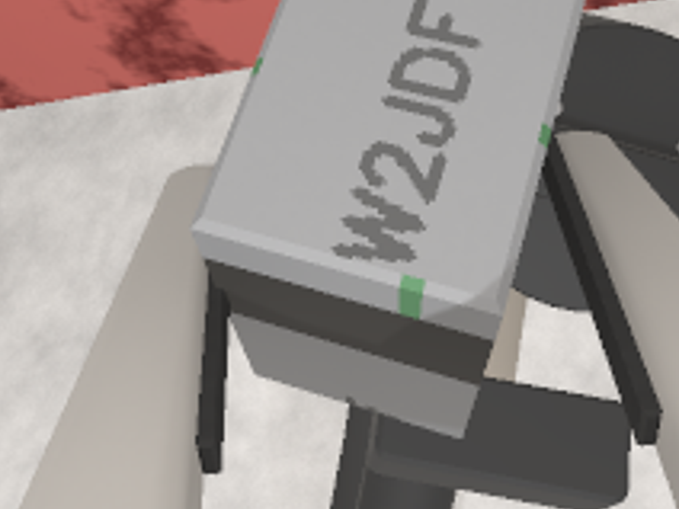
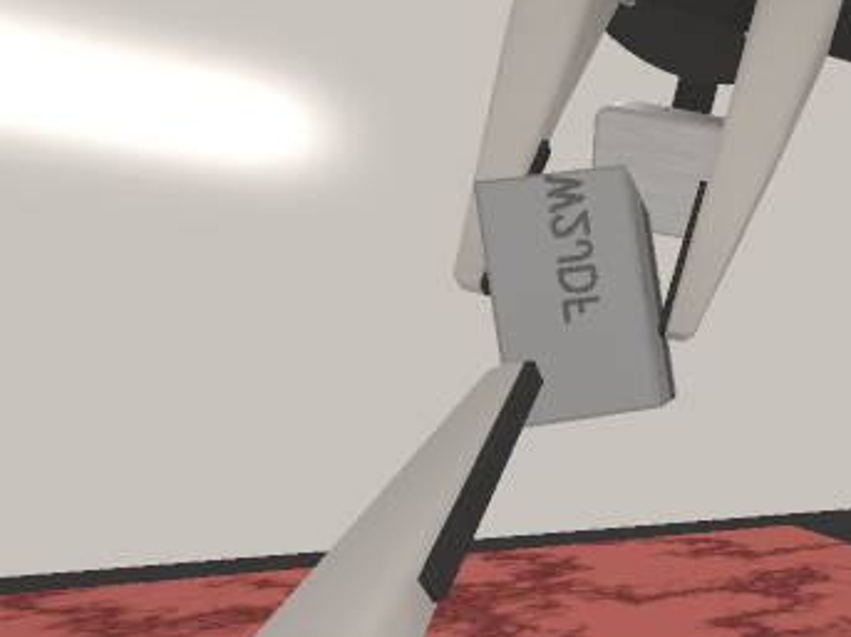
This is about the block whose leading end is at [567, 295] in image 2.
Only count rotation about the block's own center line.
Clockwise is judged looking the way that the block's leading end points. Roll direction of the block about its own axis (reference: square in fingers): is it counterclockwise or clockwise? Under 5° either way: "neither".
Clockwise
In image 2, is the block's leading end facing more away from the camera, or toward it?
Toward
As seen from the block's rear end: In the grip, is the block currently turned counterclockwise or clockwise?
Clockwise
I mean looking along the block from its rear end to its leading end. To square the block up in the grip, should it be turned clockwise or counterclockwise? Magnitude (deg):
Counterclockwise, 22°
